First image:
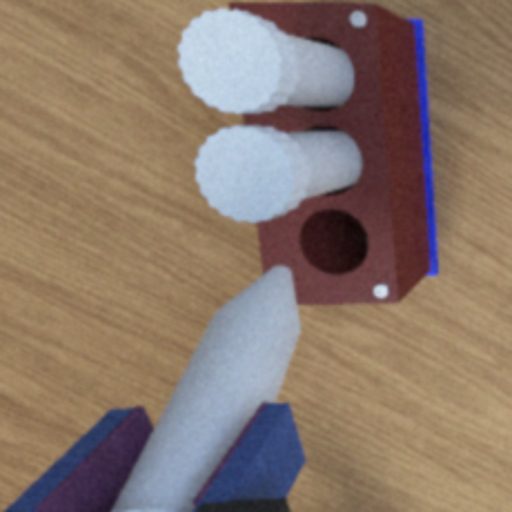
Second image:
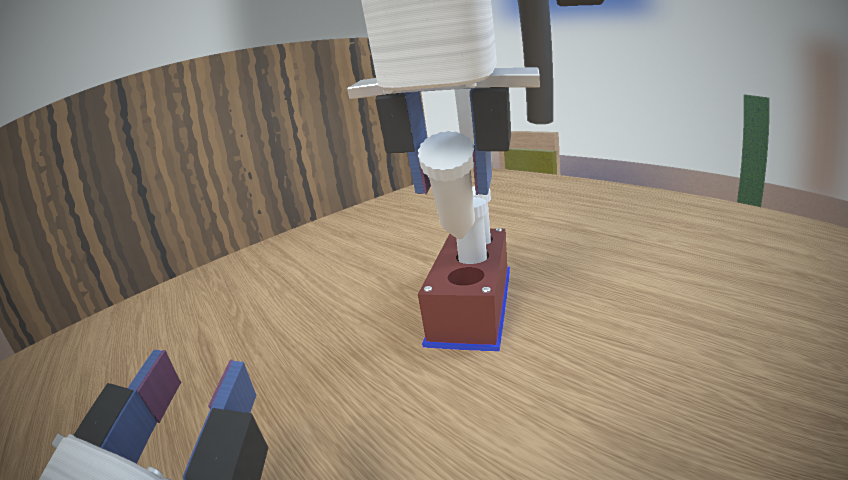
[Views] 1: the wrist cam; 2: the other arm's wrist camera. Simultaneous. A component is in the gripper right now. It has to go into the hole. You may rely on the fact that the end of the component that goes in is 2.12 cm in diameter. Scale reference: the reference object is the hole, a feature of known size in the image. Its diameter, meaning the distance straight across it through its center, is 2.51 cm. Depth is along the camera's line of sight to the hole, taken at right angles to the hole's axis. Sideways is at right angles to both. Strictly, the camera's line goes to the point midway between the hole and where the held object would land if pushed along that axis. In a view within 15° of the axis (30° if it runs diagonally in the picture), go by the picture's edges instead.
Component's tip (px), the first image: (281,271)
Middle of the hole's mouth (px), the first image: (334,242)
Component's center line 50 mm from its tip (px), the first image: (207,441)
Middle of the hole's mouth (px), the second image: (466,275)
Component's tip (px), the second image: (460,235)
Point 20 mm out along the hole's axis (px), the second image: (463,249)
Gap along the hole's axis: 30.0 mm
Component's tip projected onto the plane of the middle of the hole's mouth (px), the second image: (464,276)
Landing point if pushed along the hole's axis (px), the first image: (332,245)
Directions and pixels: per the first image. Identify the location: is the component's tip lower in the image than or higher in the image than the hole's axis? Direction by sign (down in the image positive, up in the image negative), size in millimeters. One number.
0.7
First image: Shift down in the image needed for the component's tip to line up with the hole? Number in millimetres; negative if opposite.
-0.7
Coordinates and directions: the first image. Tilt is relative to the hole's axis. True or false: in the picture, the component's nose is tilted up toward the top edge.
True
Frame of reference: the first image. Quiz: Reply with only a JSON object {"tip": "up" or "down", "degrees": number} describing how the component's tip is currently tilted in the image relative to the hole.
{"tip": "up", "degrees": 33}
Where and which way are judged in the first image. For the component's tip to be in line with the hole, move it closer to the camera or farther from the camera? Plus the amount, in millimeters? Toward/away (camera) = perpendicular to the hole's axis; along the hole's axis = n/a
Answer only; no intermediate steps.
Closer, 1.4 mm
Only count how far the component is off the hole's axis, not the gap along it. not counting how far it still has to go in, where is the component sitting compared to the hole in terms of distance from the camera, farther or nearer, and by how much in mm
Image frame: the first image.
farther, 1.4 mm
